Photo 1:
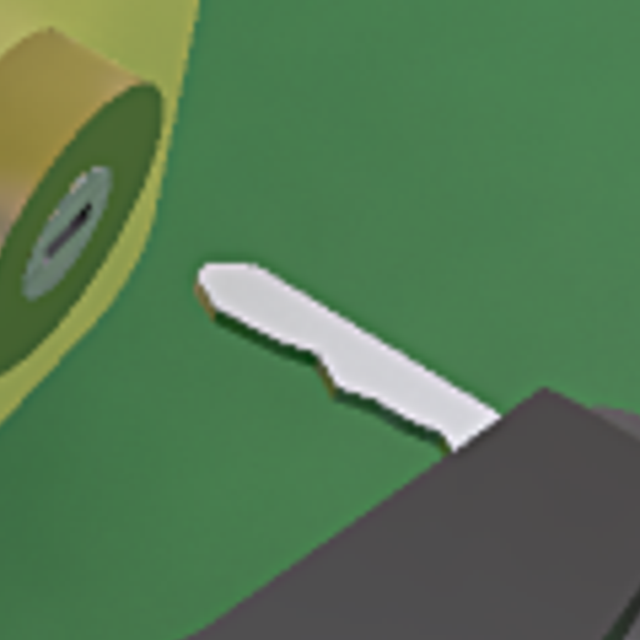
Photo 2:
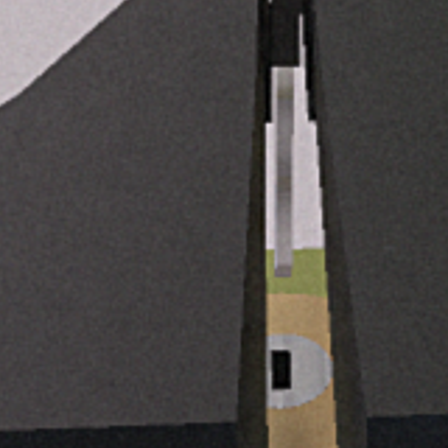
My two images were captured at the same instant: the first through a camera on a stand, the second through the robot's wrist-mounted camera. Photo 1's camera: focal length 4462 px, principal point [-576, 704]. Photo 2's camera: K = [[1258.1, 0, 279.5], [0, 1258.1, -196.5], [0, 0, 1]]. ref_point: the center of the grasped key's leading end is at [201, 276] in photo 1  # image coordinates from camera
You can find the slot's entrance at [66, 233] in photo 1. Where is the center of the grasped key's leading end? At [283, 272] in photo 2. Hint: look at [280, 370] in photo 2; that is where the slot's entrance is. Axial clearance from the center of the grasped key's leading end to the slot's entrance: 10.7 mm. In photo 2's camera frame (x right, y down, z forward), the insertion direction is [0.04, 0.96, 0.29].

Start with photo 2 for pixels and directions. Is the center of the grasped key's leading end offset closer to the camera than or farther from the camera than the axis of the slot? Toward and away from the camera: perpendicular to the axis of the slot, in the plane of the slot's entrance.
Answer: Farther

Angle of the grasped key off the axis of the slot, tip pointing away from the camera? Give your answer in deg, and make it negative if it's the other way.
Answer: 0

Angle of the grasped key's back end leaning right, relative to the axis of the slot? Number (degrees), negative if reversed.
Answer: 2

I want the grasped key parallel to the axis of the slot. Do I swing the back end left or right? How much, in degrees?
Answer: Left, 2°
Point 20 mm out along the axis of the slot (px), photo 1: [275, 356]
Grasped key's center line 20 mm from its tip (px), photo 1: [412, 406]
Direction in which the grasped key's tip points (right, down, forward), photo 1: [-0.78, -0.54, 0.31]
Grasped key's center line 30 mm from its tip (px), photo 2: [285, 40]
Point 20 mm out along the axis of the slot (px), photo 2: [274, 222]
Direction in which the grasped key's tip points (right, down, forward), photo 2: [-0.01, 0.96, 0.28]
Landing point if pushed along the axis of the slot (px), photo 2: [286, 348]
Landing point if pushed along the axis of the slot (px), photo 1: [91, 212]

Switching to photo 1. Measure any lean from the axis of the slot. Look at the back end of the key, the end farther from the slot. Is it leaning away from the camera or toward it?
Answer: Away

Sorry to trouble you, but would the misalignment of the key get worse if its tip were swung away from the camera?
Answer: No
